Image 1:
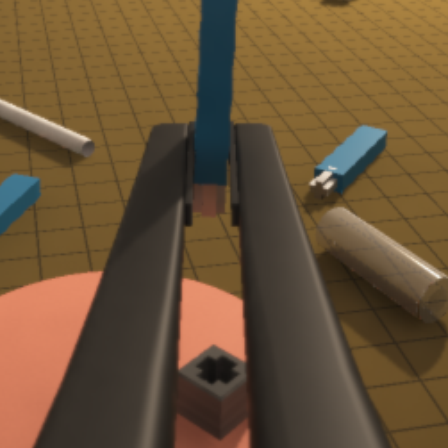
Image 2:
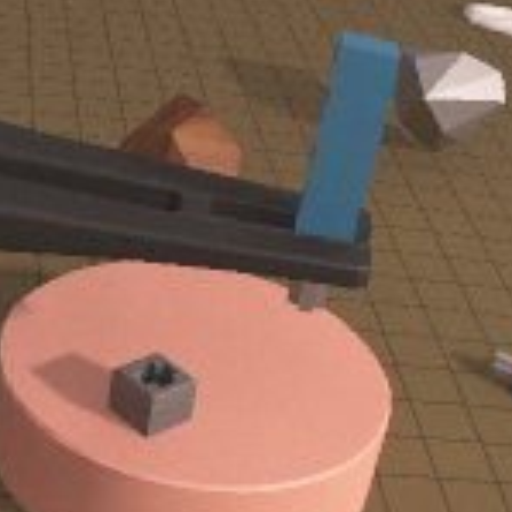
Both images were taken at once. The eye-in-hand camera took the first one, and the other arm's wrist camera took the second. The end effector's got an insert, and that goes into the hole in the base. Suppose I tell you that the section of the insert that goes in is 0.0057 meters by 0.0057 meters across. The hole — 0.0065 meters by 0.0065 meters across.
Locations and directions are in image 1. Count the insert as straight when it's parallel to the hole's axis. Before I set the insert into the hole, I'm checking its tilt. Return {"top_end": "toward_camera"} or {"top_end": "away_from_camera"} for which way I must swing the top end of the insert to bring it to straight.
{"top_end": "toward_camera"}
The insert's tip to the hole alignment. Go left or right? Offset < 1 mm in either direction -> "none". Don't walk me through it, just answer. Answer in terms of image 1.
right
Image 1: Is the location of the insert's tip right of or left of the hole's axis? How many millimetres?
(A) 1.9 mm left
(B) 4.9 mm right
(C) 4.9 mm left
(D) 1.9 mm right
A
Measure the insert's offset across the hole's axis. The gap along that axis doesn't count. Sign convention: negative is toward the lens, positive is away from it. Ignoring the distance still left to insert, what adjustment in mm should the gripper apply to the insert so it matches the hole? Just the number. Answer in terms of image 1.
-21.0
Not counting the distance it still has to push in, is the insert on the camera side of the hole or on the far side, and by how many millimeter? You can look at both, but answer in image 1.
On the far side, 21.0 mm.
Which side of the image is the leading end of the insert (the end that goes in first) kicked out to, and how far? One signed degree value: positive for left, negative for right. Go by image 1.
2°
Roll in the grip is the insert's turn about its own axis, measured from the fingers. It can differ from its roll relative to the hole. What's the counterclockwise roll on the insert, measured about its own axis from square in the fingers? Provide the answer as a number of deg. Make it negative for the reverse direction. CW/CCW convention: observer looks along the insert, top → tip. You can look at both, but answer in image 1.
0
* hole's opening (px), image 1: (217, 369)
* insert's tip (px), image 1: (208, 209)
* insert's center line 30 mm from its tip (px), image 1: (216, 47)
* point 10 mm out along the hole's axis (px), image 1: (218, 317)
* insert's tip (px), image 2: (304, 302)
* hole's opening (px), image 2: (155, 373)
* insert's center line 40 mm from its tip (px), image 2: (364, 68)
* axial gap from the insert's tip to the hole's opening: 17.3 mm
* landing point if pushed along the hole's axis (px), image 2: (284, 393)
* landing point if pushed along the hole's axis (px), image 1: (207, 293)
